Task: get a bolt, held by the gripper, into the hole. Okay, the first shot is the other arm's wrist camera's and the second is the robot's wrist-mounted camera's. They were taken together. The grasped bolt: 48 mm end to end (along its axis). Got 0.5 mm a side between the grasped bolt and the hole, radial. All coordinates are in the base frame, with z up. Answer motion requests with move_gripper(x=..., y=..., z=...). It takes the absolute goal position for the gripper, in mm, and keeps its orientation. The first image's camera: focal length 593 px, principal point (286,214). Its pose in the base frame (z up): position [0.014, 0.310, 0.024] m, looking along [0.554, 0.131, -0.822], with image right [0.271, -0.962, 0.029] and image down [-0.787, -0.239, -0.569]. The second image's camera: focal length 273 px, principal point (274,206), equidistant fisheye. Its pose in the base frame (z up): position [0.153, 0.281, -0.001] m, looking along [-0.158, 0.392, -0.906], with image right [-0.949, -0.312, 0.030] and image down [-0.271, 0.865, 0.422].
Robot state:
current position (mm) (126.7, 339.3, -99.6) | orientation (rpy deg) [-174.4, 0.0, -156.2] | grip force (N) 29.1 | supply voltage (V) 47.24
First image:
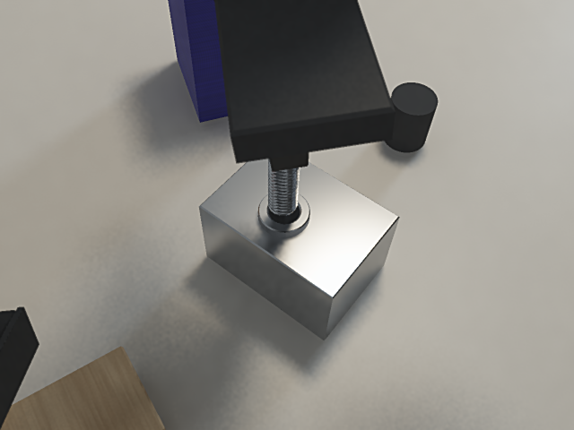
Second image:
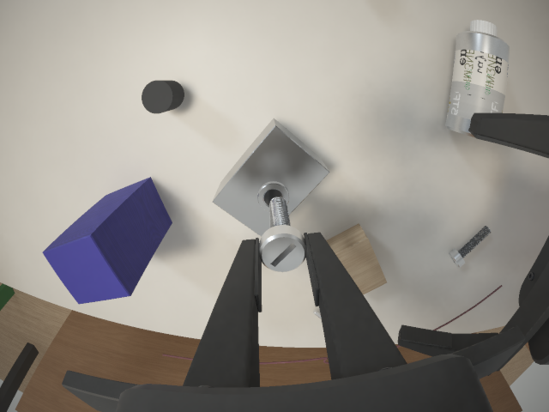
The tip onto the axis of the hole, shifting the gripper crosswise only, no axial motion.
move_gripper(x=129.2, y=339.2, z=-99.6)
